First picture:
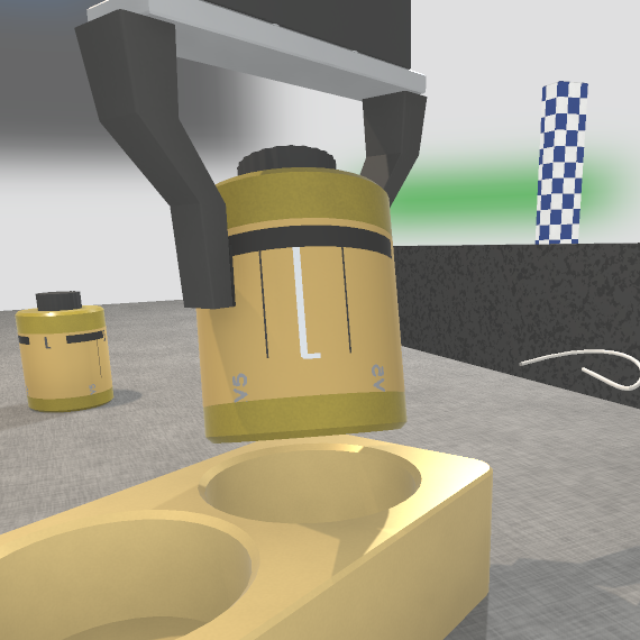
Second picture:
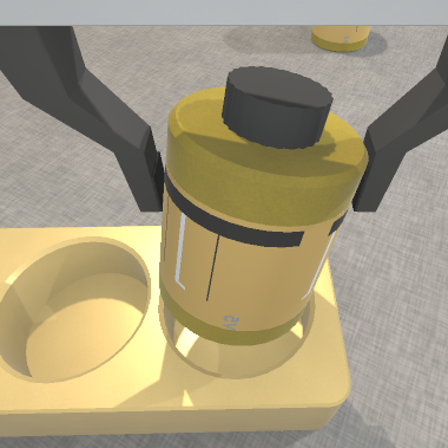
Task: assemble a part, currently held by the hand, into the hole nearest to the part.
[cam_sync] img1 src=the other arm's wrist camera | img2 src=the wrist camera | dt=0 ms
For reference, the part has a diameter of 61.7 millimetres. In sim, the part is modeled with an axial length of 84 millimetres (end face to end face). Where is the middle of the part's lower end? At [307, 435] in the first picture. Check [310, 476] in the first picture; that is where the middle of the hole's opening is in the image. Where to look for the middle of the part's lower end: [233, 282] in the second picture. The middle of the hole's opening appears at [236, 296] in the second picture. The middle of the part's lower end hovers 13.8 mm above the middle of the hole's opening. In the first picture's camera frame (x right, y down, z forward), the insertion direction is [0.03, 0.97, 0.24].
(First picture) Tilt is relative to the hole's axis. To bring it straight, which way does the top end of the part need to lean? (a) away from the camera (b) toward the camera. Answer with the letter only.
b
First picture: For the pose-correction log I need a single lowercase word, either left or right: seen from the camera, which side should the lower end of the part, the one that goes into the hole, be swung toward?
left
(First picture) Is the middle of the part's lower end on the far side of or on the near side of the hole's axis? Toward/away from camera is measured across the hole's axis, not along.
near side
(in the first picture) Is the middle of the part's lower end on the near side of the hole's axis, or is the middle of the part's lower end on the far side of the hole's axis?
near side
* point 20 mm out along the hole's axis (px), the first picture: [307, 415]
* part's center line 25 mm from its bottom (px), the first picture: [301, 355]
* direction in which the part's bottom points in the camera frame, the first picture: [0.08, 1.00, -0.03]
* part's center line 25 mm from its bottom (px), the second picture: [244, 238]
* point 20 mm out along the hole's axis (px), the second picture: [235, 273]
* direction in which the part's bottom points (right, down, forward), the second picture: [-0.18, 0.78, 0.59]
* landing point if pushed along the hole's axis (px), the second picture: [234, 297]
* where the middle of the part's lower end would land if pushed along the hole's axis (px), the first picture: [308, 477]
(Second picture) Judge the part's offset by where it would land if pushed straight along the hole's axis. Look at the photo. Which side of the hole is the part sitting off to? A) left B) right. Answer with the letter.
A
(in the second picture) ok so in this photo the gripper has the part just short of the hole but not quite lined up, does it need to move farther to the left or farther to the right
farther to the right
